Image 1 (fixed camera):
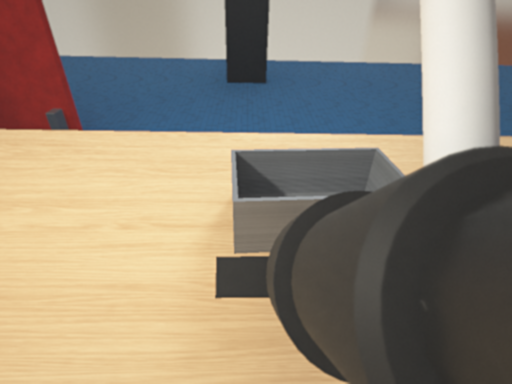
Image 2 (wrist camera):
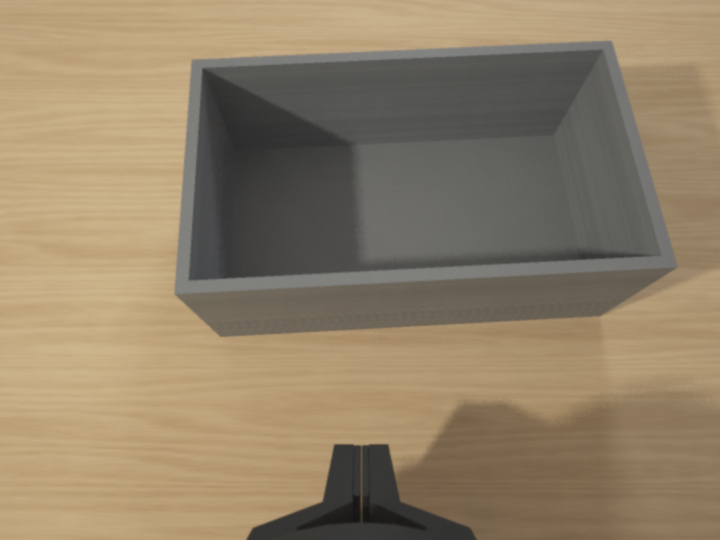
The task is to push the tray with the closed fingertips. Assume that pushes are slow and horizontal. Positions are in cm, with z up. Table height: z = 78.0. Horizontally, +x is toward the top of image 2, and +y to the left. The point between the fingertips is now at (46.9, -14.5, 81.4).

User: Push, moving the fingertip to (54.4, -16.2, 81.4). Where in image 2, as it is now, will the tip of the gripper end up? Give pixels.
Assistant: (407, 242)

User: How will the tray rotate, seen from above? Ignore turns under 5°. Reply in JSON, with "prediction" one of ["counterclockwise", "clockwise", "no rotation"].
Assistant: {"prediction": "no rotation"}

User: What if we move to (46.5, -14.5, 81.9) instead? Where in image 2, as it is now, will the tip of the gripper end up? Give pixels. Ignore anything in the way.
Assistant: (361, 488)

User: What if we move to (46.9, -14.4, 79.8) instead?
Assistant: (358, 472)

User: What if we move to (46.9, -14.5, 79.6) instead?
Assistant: (361, 472)

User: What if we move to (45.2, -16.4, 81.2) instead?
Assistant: (424, 534)

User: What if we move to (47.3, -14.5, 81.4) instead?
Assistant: (361, 459)
